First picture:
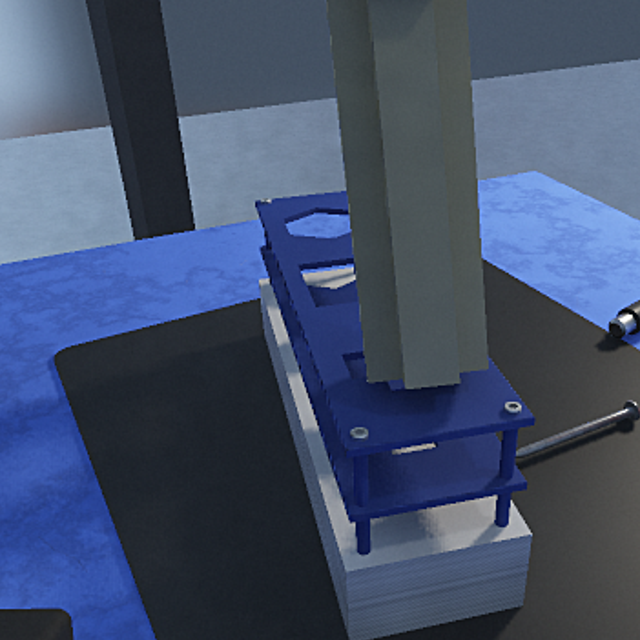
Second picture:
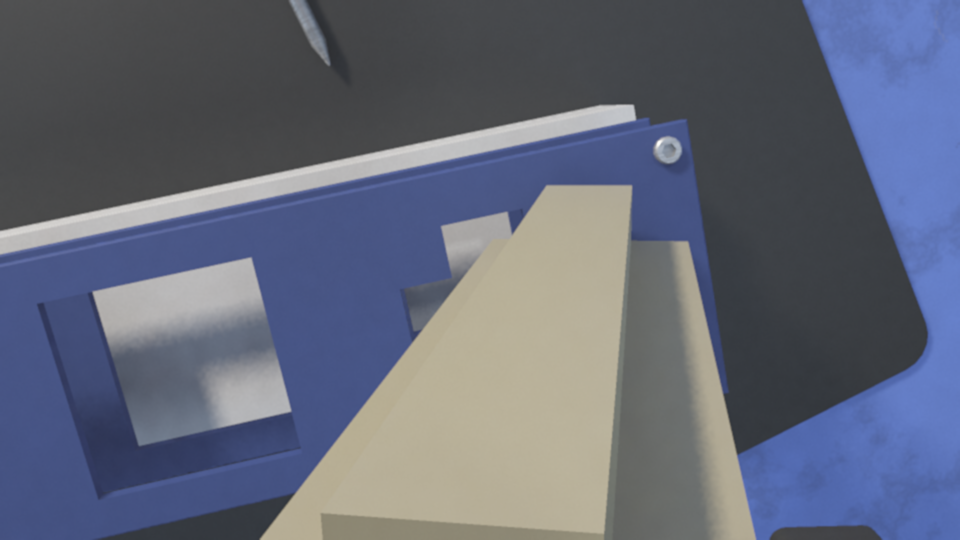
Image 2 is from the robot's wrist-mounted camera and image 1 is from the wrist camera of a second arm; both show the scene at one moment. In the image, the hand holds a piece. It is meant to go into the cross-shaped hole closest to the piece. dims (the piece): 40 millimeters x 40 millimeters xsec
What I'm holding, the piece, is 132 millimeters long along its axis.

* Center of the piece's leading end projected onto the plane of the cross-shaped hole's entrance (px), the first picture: (424, 384)
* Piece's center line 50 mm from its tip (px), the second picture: (569, 363)
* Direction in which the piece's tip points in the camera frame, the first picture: [0.11, 0.95, 0.28]
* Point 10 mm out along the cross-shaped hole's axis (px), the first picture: (400, 334)
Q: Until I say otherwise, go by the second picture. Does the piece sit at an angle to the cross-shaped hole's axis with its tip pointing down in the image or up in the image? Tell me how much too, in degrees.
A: Up, 4 degrees
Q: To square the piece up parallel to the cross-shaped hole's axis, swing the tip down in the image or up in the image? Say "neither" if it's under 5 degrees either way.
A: neither
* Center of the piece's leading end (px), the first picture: (425, 368)
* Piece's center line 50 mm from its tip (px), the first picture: (412, 220)
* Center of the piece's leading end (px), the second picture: (588, 280)
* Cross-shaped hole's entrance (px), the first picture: (400, 358)
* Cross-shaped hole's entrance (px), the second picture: (500, 308)
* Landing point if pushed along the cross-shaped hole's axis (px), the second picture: (582, 274)
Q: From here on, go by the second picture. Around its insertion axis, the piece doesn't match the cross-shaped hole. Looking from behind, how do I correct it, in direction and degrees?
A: Counter-clockwise by 10°
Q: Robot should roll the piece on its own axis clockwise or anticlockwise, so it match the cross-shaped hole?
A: anticlockwise
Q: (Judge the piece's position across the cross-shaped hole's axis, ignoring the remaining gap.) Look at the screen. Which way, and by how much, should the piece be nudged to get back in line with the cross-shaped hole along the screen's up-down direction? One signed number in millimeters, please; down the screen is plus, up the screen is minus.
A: +7.0 mm
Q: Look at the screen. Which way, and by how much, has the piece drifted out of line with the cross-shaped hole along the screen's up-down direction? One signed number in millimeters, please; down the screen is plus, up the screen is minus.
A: -7.0 mm
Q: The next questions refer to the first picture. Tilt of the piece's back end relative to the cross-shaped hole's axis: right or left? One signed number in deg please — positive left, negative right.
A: 5
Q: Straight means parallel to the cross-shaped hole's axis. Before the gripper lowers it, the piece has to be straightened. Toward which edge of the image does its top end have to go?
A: Right
